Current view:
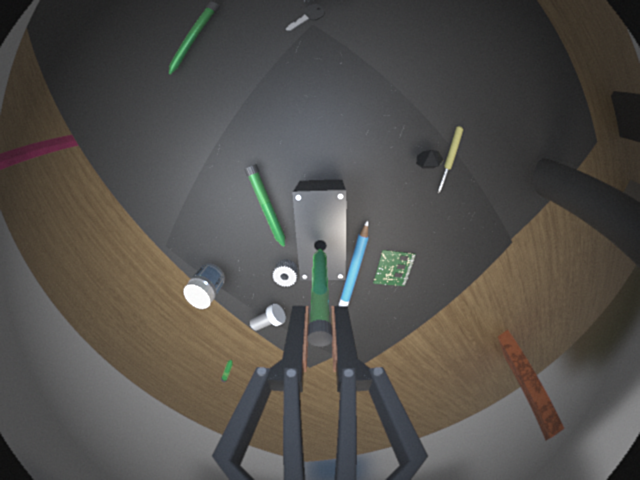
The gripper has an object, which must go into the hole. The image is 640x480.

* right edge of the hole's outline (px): (326, 246)
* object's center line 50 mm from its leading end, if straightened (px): (317, 279)

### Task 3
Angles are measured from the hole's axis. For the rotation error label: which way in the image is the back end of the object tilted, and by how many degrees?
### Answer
Right, 2°

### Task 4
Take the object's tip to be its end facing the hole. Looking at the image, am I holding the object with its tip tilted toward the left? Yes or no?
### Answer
Yes
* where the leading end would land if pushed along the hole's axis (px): (320, 245)
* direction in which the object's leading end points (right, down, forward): [0.00, -0.47, 0.88]

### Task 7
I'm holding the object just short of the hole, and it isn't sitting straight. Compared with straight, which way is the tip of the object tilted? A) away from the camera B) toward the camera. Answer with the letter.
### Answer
B

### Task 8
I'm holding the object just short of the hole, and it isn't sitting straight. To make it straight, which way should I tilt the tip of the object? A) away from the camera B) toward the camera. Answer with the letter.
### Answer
A
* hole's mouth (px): (320, 245)
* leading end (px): (319, 250)
